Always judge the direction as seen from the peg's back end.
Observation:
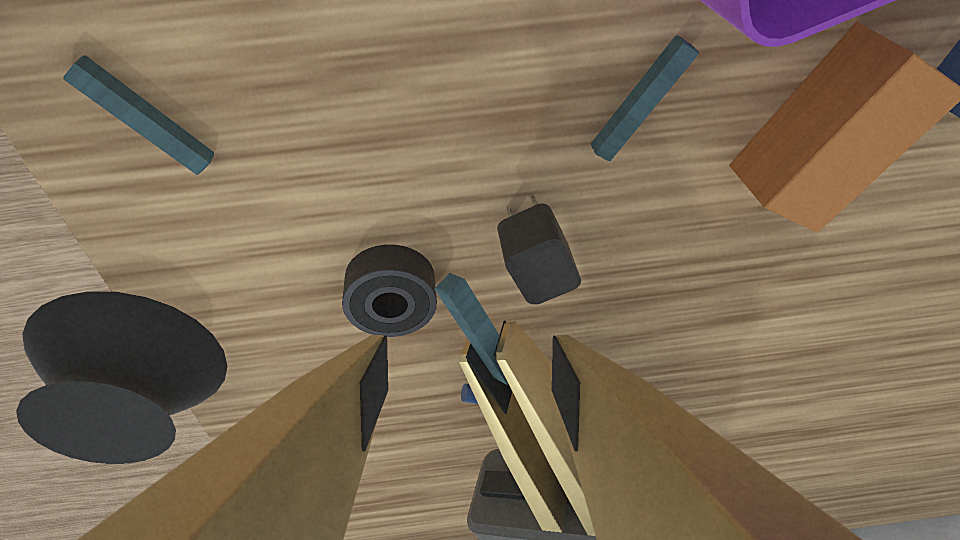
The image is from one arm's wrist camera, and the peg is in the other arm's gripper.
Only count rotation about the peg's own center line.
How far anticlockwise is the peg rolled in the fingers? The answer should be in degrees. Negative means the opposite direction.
28.4
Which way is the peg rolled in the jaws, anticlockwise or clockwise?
anticlockwise
